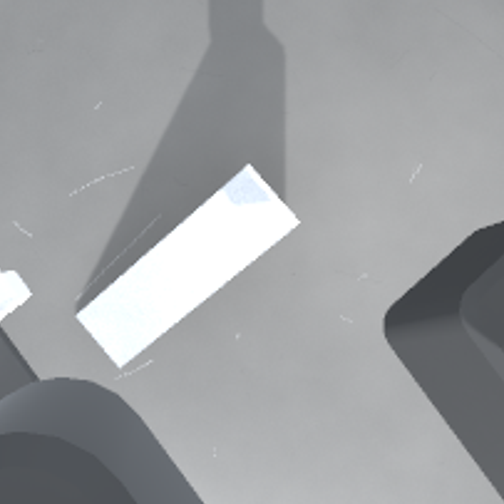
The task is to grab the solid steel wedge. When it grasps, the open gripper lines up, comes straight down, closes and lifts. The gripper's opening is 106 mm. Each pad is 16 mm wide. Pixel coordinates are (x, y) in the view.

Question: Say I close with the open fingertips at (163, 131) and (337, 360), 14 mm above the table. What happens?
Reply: It's held firmly, and lifts cleanly.
